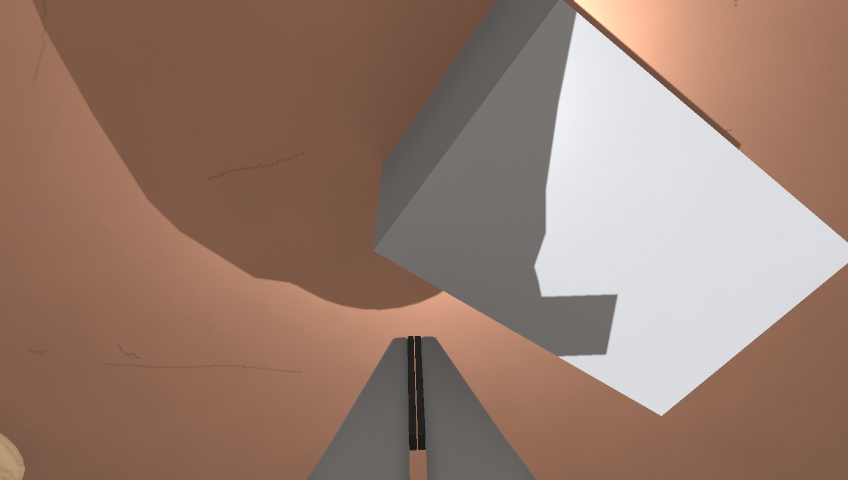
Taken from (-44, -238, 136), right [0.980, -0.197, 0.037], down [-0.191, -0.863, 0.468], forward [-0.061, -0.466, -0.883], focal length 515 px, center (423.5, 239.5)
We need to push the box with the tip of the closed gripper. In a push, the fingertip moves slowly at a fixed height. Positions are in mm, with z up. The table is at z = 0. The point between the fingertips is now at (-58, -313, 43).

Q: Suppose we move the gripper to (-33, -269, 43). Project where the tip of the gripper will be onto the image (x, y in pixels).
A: (495, 138)

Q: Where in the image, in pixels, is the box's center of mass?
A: (583, 202)

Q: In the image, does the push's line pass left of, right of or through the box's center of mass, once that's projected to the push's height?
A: Left of it

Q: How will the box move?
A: It slides, and turns clockwise by about 35° (seen from above).

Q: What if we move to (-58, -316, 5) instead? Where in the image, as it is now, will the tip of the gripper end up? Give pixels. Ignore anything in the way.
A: (413, 268)

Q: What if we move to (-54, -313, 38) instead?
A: (428, 326)

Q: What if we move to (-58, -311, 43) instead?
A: (412, 335)

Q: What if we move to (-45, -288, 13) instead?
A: (440, 182)
